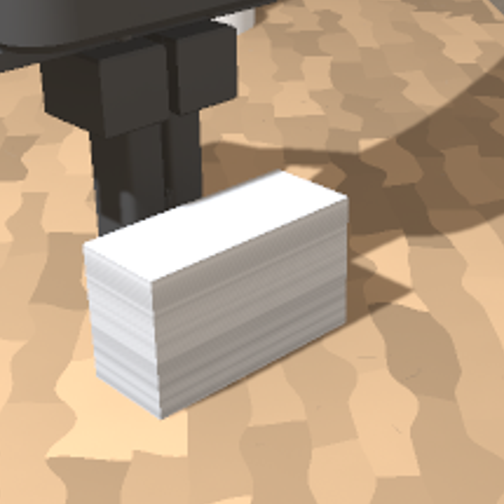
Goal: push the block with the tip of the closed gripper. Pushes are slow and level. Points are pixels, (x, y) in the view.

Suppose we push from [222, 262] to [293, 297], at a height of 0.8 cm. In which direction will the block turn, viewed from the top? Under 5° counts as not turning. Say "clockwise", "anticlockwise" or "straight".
clockwise
